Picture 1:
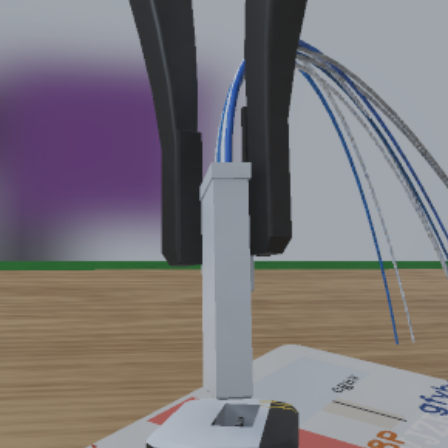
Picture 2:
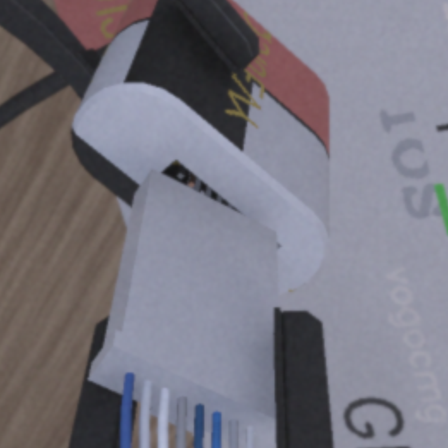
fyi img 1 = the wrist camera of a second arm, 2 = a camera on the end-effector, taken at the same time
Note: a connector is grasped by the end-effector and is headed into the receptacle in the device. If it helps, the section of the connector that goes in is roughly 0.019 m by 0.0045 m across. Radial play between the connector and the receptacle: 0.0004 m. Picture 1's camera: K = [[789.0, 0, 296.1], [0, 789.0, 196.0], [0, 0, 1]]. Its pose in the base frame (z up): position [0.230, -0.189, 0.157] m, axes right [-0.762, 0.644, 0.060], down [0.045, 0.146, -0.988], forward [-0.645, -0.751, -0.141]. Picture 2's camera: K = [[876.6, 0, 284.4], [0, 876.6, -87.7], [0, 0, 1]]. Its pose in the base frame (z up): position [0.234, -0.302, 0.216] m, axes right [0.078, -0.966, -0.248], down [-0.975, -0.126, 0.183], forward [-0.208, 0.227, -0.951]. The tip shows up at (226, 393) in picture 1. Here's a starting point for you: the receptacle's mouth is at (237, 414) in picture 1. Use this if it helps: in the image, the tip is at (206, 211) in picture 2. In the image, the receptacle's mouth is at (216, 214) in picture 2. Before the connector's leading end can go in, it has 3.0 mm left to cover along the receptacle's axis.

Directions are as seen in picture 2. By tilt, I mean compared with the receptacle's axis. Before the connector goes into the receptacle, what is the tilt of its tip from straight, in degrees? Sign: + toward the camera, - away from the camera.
-2°
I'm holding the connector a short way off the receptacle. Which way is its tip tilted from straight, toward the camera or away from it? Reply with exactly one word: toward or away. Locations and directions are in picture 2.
away
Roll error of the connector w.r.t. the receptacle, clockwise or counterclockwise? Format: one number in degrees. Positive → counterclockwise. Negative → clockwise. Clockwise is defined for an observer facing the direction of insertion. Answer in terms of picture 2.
12
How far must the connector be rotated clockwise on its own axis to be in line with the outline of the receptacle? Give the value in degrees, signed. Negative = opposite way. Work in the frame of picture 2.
12
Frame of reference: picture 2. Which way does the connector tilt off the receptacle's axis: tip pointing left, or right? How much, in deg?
Left, 4°
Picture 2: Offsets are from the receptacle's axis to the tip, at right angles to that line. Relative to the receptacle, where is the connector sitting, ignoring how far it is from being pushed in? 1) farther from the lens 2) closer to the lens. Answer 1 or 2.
2
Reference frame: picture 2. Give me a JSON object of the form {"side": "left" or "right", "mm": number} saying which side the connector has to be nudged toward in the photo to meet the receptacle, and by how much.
{"side": "right", "mm": 1}
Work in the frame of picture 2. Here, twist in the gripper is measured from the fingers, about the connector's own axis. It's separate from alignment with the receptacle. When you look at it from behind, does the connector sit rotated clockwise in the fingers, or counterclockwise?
clockwise
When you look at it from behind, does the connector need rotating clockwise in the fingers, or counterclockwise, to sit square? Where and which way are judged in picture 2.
counterclockwise
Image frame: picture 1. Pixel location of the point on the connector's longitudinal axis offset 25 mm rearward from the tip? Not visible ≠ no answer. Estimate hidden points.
(223, 208)
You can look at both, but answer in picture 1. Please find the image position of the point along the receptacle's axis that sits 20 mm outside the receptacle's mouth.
(244, 267)
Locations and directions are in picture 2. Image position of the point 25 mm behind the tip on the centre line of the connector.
(194, 366)
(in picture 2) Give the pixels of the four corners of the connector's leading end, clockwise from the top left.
(152, 167), (276, 230), (258, 253), (135, 192)
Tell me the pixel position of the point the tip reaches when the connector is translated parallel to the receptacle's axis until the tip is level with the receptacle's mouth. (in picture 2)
(209, 196)
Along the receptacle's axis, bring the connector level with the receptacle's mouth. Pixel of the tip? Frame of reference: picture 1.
(225, 416)
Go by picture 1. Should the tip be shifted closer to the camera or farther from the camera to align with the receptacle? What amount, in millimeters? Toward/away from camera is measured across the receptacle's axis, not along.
Farther, 3 mm
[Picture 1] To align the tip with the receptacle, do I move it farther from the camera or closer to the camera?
Farther
